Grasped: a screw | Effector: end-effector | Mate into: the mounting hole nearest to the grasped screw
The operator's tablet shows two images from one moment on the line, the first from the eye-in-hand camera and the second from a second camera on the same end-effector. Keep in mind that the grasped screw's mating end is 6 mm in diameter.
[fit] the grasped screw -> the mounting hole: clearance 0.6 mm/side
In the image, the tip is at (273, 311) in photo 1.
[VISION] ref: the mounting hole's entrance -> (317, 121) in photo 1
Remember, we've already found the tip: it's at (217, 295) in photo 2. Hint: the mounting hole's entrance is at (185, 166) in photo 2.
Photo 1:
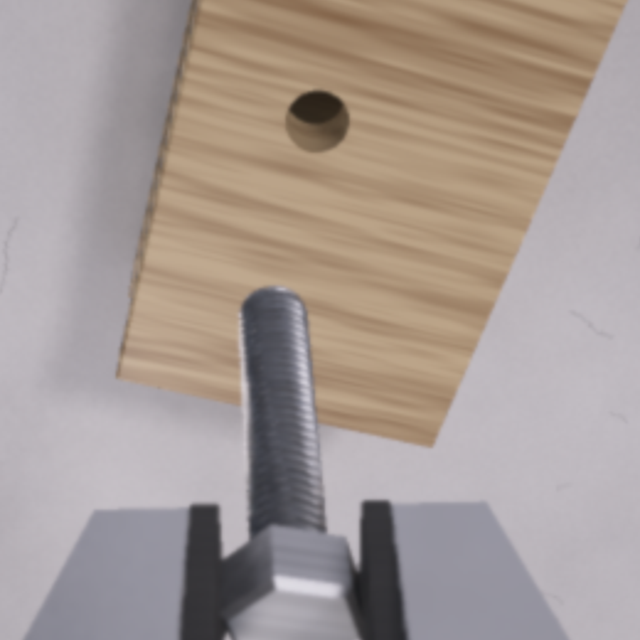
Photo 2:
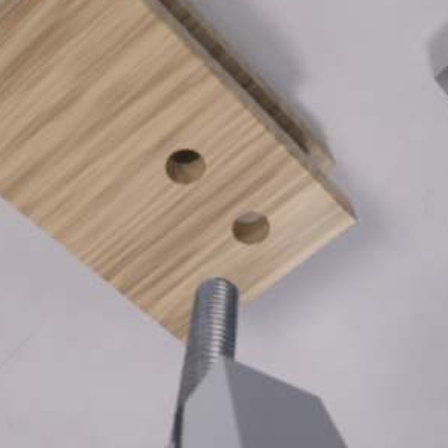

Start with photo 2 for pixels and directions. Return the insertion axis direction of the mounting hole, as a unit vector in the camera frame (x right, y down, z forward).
[-0.09, -0.46, 0.88]

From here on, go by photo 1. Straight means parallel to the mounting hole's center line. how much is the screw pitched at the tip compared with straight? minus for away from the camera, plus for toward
+7.4°

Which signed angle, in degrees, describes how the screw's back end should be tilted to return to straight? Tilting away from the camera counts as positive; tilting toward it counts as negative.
-7.4°

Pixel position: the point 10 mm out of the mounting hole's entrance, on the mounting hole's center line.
(320, 160)

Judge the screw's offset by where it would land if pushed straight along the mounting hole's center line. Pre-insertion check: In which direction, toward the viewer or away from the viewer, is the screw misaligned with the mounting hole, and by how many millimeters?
Toward the viewer, 1 mm

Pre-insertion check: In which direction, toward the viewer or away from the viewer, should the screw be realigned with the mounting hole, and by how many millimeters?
Away from the viewer, 1 mm

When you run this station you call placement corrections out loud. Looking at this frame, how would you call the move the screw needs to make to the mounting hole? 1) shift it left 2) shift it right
2

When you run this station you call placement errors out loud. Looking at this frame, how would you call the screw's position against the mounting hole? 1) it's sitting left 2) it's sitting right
1

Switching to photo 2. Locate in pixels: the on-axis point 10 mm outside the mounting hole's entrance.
(186, 195)

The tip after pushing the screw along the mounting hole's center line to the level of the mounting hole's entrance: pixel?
(204, 147)

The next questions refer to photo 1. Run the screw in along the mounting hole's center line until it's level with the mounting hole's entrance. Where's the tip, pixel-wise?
(271, 114)

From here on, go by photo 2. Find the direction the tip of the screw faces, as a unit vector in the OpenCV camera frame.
[0.04, -0.42, 0.91]

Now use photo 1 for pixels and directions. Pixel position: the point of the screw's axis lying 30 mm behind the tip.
(290, 574)

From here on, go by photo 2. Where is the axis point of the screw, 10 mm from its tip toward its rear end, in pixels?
(211, 344)

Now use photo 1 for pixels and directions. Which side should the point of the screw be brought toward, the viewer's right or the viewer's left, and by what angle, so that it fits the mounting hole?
The viewer's right, 1.9°

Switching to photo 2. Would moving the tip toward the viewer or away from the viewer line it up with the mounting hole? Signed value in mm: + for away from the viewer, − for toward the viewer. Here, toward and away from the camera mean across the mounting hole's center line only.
4

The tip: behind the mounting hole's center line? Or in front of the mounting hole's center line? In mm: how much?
In front, 4 mm
